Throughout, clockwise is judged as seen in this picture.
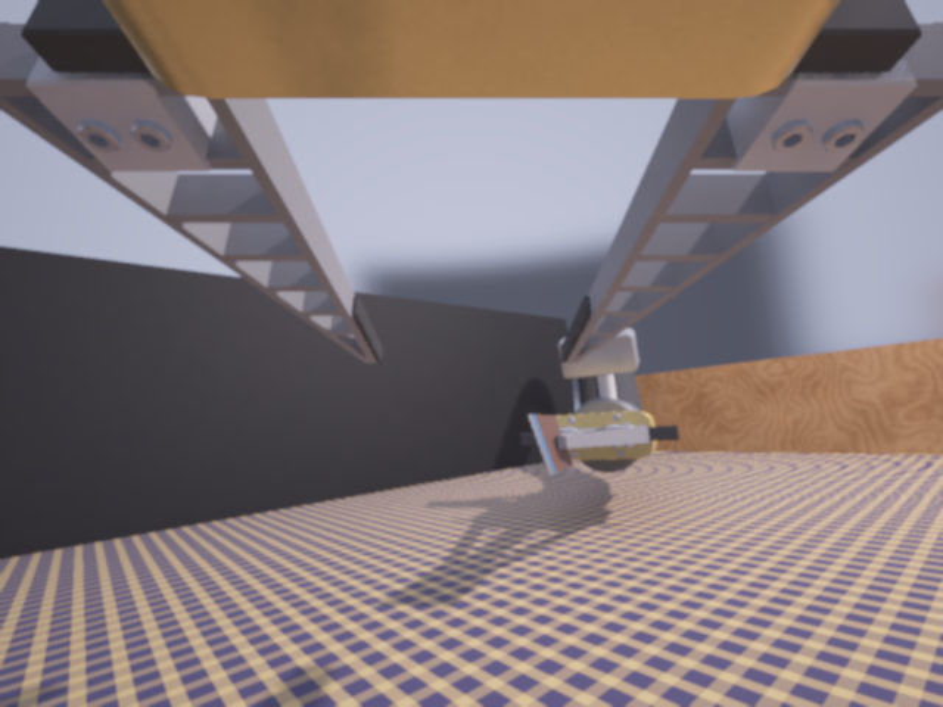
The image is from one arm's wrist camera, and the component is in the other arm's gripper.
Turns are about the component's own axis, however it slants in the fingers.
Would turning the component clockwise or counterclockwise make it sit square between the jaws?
Clockwise

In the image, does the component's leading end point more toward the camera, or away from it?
Toward

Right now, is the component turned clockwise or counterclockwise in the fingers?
Counterclockwise
